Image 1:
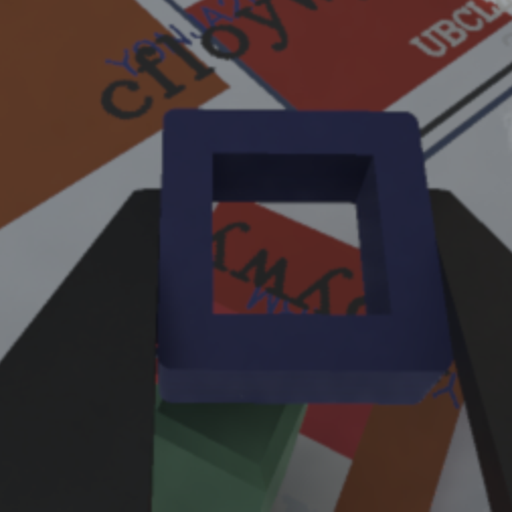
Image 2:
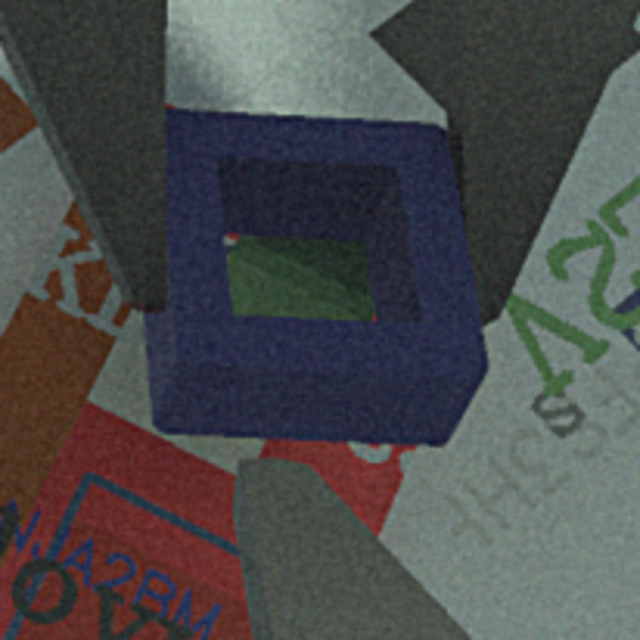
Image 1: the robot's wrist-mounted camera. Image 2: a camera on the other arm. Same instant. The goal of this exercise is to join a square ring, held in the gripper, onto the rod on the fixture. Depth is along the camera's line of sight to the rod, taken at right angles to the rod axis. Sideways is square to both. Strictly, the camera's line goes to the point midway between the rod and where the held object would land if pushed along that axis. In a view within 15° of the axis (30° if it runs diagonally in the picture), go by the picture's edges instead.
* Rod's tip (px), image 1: (231, 387)
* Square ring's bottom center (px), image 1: (285, 274)
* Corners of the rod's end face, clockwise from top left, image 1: (205, 318), (303, 365), (259, 465), (155, 411)
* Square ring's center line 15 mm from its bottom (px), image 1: (296, 232)
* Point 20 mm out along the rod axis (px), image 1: (244, 314)
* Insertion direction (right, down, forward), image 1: [-0.05, 0.70, 0.71]
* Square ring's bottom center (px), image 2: (286, 312)
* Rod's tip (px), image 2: (332, 220)
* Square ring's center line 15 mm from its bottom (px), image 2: (315, 242)
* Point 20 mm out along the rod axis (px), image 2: (370, 150)
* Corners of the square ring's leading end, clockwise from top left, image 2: (131, 184), (410, 199), (452, 448), (152, 435)
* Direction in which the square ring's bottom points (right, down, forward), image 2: [-0.08, 0.61, 0.78]
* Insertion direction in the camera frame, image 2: [-0.05, 0.47, 0.88]
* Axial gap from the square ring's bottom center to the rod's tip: 4.8 mm
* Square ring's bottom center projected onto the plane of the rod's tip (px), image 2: (278, 327)
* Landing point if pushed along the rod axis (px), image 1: (281, 291)

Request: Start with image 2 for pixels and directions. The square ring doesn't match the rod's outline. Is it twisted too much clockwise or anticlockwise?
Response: anticlockwise

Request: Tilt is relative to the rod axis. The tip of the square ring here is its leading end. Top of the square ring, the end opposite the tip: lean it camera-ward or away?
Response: Camera-ward

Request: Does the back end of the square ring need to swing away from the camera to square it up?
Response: No

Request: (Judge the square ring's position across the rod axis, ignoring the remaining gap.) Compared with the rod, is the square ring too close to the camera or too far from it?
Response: Too close

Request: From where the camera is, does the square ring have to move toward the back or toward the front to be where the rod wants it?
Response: back

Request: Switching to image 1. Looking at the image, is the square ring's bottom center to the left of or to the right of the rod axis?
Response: Right

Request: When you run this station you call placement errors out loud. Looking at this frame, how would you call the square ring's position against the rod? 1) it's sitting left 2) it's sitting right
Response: 2

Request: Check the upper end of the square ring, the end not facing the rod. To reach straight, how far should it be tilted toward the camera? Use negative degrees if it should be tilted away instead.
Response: -10.2°

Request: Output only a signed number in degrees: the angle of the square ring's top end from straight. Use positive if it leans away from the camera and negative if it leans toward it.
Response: -10.2

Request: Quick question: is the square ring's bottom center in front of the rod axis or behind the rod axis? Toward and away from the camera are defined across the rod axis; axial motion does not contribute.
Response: Behind

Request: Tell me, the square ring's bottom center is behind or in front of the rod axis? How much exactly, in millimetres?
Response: Behind, 15.8 mm
